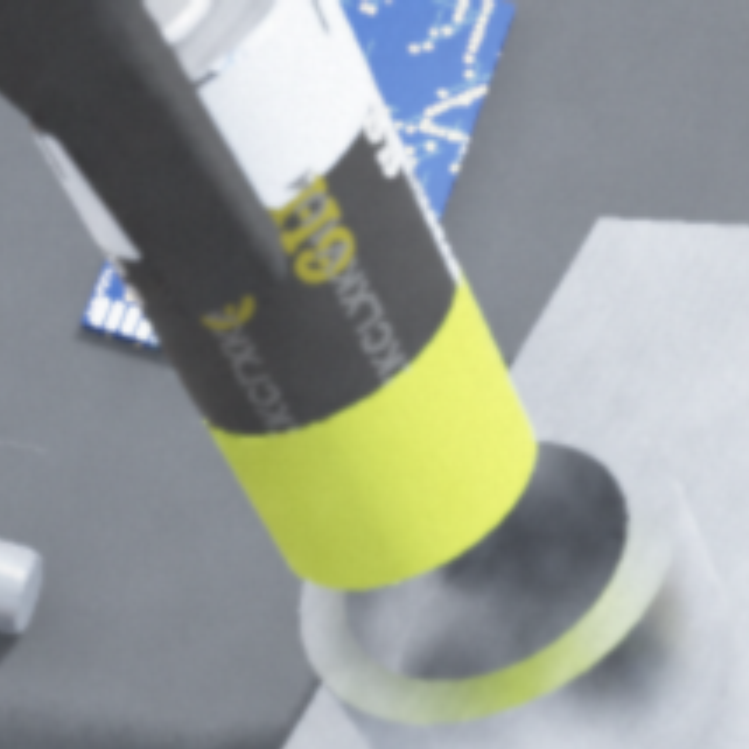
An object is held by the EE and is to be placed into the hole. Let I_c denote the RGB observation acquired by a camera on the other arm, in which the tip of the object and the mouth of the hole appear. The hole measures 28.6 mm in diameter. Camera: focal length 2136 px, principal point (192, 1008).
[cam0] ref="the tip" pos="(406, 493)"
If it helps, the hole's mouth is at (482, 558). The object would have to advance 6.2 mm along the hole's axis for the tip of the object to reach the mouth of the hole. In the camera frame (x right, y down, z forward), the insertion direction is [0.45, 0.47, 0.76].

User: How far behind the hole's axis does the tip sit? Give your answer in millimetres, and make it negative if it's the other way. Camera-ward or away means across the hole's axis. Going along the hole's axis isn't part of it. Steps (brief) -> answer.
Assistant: Tip at (406, 493), hole at (482, 558)
Gap along the axis ≈ 6.2 mm
Pushed straight in, it lands at (430, 535)
Its miss has a component of 46.0 px away from the viewer
Scale that way ≈ 7.24 px/mm
Offset = 46.0 / 7.24 = 6.4 mm
Final answer: +6.4
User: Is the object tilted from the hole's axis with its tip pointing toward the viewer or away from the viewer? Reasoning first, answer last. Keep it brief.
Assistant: If it were straight, the object would be seen about 48° from end-on
It's seen about 56° from end-on
Its tail end leans 56 - 48 = 8° away from the viewer, so its tip points toward the viewer
Final answer: toward
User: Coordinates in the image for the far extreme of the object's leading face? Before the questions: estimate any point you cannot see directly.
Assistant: (371, 428)
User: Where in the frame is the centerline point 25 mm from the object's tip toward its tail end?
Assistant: (295, 281)
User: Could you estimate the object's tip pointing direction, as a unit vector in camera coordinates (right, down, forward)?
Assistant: [0.46, 0.58, 0.68]
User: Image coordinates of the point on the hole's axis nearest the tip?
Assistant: (459, 515)
